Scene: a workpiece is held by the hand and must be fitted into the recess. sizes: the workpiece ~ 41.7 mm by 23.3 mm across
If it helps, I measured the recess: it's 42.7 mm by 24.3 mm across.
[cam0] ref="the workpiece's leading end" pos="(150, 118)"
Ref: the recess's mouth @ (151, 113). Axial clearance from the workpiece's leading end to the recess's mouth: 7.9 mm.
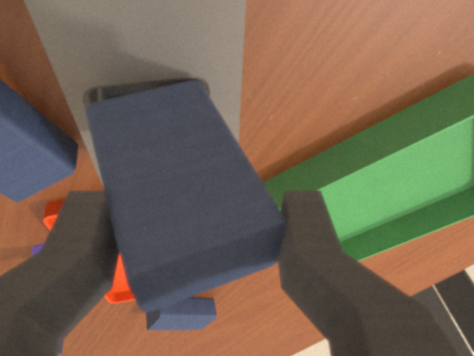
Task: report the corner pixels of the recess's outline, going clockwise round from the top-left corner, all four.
(85, 92), (204, 80), (206, 130), (103, 143)
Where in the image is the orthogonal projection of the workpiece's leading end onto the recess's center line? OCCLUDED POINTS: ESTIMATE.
(152, 126)
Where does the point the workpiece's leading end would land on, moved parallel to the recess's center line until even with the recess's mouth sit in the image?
(149, 105)
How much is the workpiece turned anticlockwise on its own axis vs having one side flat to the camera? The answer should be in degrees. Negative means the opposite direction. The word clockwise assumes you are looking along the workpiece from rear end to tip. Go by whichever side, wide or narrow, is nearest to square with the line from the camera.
-9
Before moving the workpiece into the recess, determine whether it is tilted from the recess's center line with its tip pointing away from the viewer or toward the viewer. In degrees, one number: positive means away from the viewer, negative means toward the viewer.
1
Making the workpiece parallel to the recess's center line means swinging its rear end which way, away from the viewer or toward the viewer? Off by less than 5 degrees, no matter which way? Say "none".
none
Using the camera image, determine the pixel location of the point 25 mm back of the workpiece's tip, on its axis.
(169, 164)
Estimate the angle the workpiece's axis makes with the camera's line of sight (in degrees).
39
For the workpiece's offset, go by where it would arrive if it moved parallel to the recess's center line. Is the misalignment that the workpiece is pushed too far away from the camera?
No
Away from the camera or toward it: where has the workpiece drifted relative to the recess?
Toward it
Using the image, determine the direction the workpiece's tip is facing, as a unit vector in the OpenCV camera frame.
[-0.37, -0.73, 0.57]
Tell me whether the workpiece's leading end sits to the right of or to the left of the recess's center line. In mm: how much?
1 mm left
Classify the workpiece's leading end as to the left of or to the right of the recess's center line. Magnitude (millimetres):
1 mm left
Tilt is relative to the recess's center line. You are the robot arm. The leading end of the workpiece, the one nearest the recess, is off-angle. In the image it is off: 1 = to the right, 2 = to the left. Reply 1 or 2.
2
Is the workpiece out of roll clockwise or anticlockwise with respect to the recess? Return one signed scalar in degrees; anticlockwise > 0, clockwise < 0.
0
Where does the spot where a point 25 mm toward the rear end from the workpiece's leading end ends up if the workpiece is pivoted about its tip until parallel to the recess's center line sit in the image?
(154, 167)
